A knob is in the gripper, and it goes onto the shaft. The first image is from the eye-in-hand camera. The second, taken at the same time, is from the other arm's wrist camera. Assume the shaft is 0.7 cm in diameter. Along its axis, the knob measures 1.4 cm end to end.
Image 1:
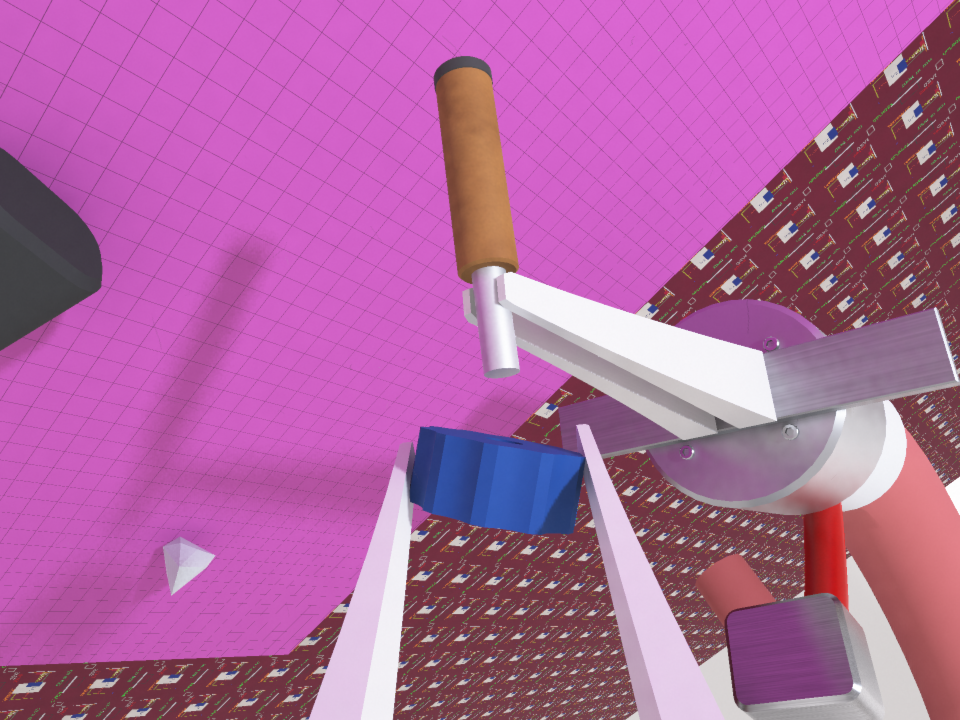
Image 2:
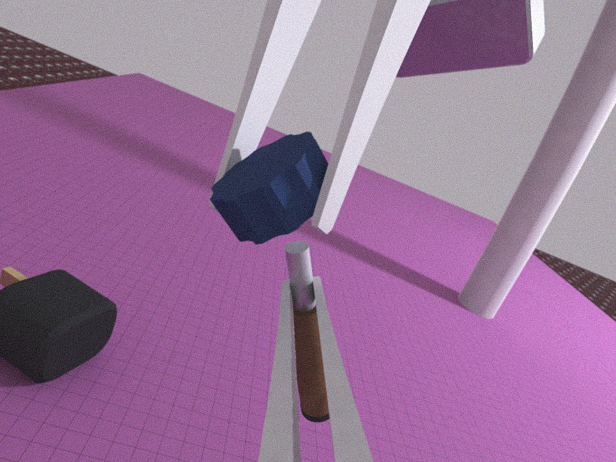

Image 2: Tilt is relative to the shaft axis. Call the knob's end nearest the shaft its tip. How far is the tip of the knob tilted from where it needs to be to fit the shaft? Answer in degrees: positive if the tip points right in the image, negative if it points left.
+22°

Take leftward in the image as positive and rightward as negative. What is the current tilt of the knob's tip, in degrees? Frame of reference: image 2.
-22°
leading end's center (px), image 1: (504, 440)
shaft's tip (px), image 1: (501, 373)
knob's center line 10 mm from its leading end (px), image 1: (494, 493)
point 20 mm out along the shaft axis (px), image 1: (515, 476)
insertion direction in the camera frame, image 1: [-0.12, -0.95, 0.28]
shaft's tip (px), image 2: (296, 247)
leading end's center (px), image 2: (286, 206)
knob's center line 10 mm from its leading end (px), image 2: (268, 176)
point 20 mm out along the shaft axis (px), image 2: (288, 183)
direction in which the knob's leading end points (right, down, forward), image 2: [0.46, 0.76, 0.45]
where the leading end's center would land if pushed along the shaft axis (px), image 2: (292, 246)
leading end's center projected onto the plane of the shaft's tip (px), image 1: (495, 374)

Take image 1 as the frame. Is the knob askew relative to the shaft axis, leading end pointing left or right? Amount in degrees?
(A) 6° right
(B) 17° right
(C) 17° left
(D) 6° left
B

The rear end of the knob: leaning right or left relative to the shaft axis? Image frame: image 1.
left
